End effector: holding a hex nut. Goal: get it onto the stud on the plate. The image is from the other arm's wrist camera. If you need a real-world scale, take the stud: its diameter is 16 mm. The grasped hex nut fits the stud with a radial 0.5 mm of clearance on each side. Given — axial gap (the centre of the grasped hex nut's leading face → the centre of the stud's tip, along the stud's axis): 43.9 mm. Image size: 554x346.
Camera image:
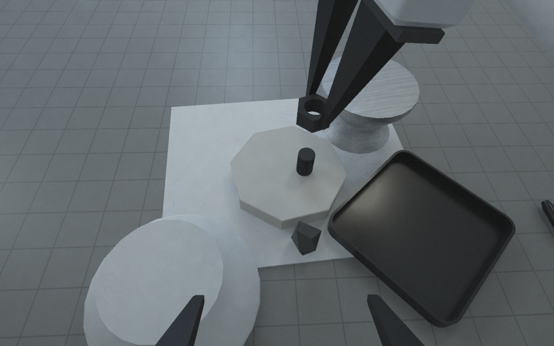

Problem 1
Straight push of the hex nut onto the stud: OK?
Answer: Yes. It's lined up and straight, so guide it straight on.
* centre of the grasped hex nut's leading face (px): (313, 119)
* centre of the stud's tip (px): (306, 153)
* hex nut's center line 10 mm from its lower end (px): (314, 110)
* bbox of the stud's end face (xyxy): [298, 147, 314, 160]
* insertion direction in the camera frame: [-0.03, 0.57, 0.82]
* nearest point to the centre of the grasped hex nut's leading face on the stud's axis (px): (312, 119)
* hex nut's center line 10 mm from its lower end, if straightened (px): (314, 110)
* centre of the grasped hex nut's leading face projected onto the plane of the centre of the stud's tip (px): (307, 153)
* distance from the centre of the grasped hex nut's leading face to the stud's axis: 0.3 mm
